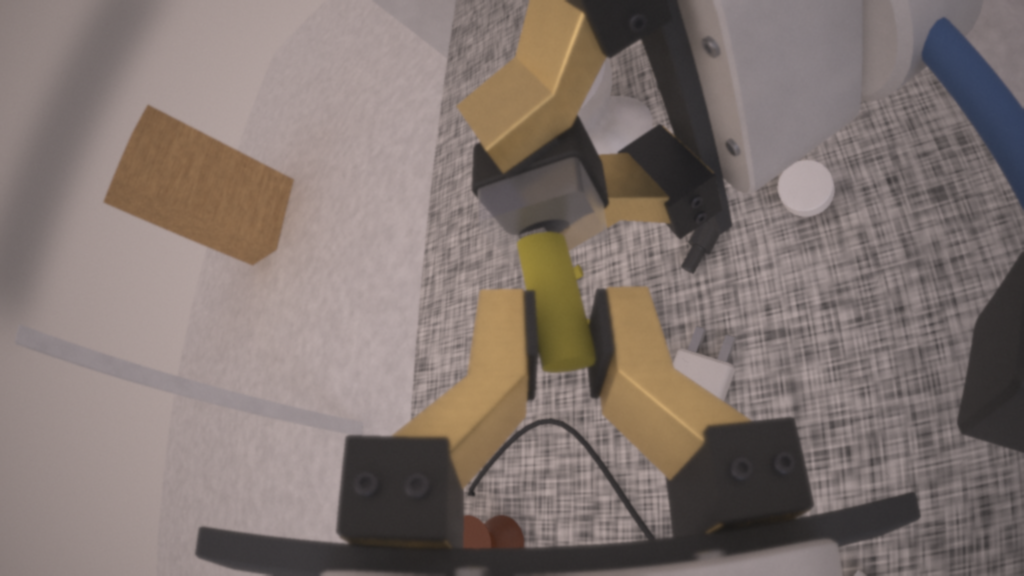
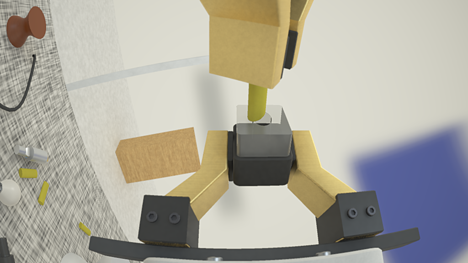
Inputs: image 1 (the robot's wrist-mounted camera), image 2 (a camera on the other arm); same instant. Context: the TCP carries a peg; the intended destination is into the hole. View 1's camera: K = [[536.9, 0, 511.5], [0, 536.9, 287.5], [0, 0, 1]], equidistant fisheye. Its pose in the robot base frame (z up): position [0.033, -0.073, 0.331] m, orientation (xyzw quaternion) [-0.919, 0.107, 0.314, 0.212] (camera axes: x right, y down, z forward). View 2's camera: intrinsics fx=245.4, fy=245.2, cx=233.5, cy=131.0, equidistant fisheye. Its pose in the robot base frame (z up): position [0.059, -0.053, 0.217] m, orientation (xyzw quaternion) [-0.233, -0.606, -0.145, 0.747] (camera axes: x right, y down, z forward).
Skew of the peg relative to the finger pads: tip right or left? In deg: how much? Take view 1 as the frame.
Left, 7 deg

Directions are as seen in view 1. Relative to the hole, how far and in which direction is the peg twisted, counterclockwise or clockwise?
It's twisted 27° clockwise.

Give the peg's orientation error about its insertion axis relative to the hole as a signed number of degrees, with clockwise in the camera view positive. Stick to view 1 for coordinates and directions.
27°

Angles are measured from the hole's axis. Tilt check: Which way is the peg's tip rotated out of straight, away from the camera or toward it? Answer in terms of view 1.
The tip is rotated 3° away from the camera.

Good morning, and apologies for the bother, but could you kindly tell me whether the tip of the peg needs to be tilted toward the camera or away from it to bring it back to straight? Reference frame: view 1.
Toward

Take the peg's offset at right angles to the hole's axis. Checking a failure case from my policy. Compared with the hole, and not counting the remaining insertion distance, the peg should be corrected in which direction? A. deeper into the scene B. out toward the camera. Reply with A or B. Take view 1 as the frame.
B

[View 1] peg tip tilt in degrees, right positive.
-8

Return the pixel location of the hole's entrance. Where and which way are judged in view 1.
[544, 231]

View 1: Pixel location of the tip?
[541, 241]

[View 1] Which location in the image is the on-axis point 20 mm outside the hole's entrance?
[549, 309]

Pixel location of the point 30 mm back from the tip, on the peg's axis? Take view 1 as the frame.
[568, 357]

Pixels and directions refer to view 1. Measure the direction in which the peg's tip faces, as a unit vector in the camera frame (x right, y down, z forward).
[-0.15, -0.82, 0.55]

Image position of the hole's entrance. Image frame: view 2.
[262, 117]

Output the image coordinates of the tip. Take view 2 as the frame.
[256, 113]

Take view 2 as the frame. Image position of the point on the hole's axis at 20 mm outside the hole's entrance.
[264, 69]

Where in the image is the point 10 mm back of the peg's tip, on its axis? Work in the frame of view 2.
[258, 92]

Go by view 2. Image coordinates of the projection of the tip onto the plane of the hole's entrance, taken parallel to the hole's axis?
[256, 115]

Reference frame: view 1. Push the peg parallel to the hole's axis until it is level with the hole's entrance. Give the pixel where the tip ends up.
[540, 238]

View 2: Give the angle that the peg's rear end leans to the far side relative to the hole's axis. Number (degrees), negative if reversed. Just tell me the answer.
-8
